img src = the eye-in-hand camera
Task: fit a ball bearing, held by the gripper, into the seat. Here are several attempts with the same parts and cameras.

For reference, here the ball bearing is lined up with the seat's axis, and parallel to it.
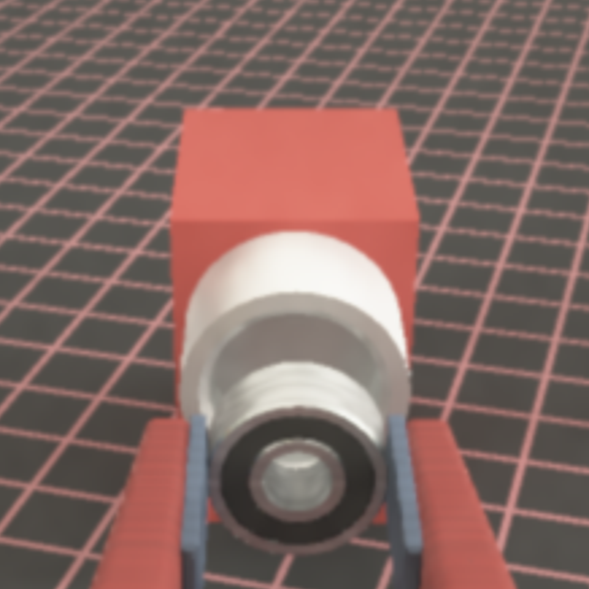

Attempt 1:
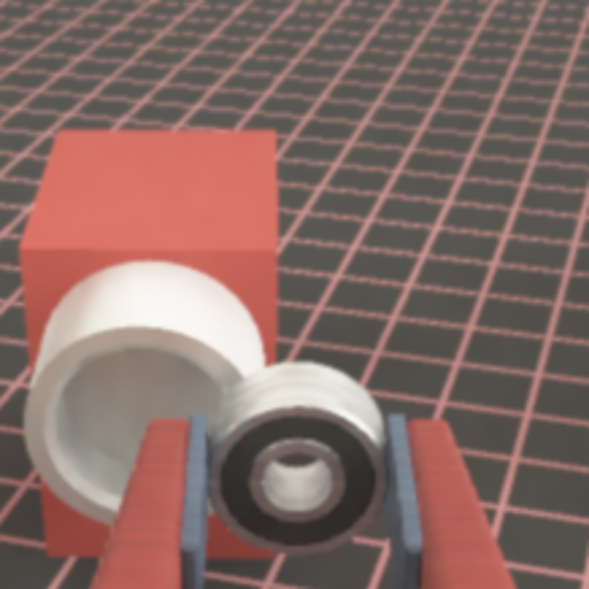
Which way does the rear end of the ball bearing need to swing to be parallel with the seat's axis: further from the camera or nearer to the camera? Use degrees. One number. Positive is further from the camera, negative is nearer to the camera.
0
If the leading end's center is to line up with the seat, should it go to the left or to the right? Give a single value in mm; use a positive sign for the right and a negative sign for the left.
-17.1

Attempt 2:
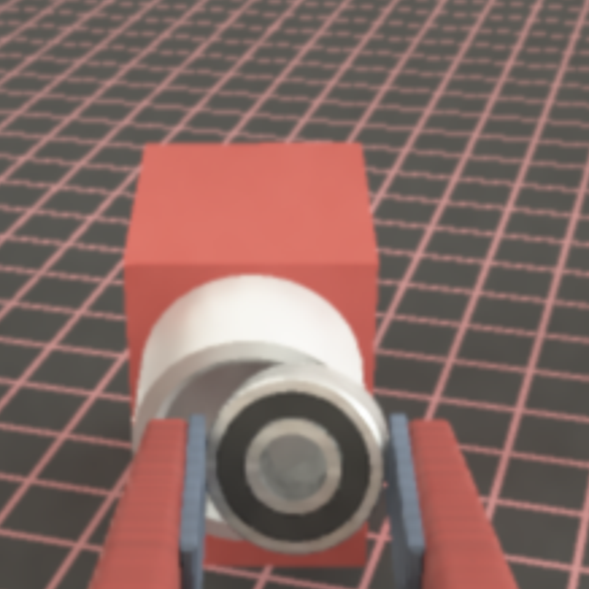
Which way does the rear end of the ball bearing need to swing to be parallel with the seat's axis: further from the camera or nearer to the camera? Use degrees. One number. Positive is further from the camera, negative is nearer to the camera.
19
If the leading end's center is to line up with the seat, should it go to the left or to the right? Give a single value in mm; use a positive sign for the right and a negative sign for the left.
-5.8

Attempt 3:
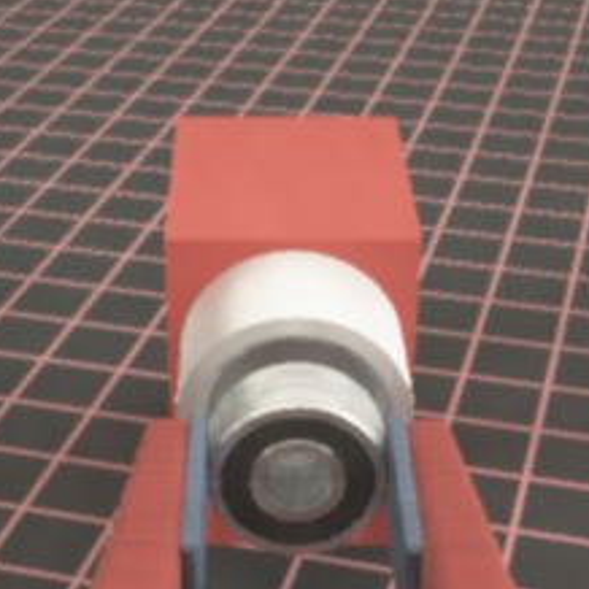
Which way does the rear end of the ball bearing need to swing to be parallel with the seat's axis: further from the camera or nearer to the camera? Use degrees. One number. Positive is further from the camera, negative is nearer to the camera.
0
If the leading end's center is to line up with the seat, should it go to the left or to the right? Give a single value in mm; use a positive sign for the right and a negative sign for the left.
0.0

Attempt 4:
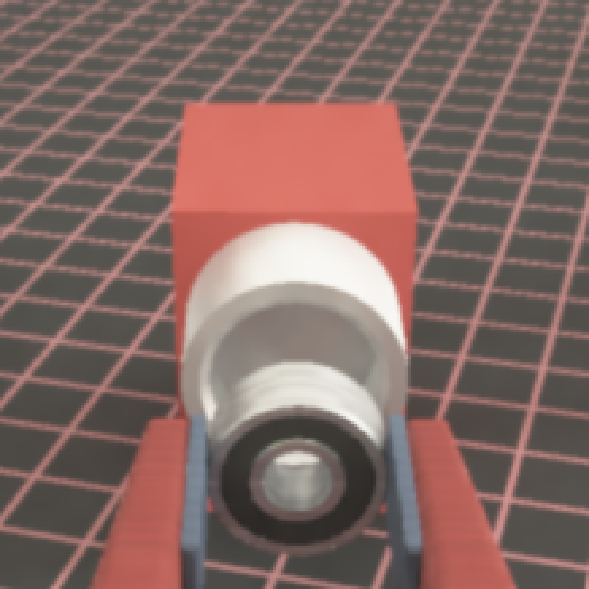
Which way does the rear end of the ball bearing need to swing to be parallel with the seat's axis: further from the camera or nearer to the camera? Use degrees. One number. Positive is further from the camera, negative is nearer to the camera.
0
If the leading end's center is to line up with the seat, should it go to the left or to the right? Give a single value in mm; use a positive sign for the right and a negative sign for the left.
0.0

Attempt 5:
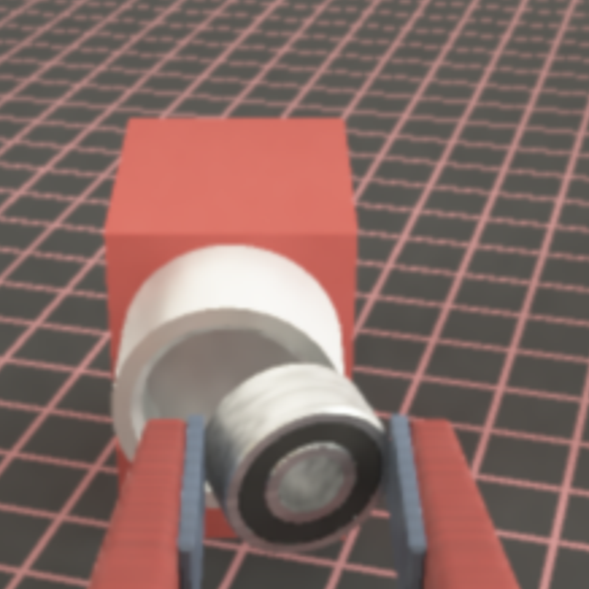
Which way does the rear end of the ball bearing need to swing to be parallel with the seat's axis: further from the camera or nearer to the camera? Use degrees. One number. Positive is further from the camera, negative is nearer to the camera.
-6
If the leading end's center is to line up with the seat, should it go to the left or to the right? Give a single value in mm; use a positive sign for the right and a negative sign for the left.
-6.2

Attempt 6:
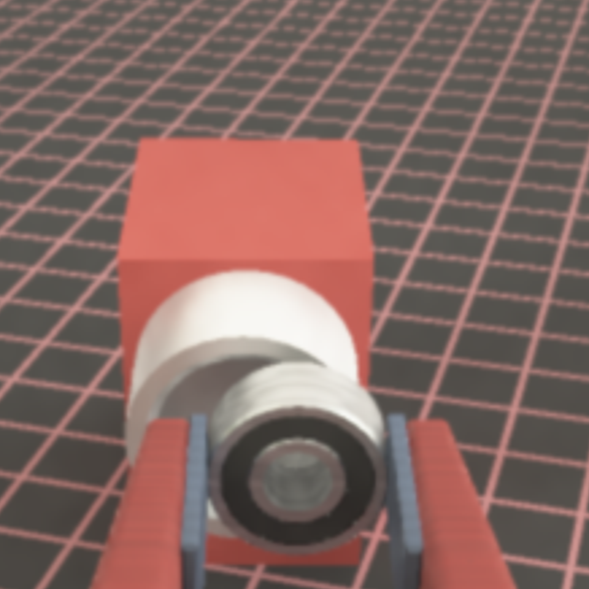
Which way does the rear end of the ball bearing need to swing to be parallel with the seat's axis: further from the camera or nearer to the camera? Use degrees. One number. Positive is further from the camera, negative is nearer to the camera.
0
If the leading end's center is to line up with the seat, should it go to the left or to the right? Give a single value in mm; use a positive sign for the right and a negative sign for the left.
-5.9

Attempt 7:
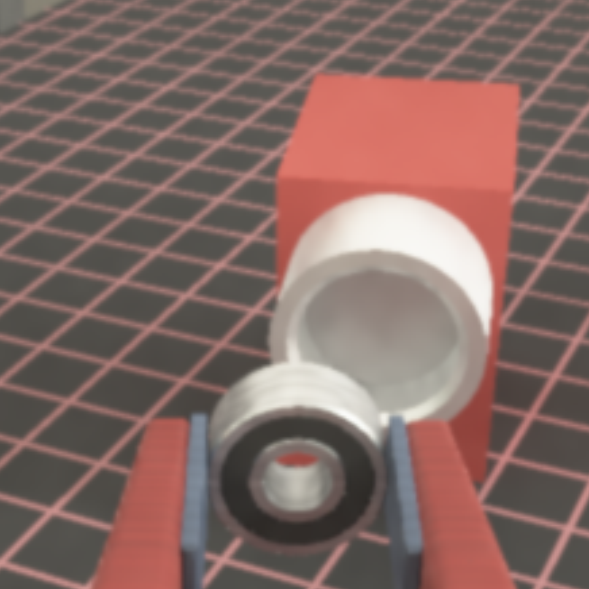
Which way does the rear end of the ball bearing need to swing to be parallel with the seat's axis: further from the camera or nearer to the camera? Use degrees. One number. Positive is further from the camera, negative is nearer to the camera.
2
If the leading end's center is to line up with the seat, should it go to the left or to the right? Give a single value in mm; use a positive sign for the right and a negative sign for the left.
6.8
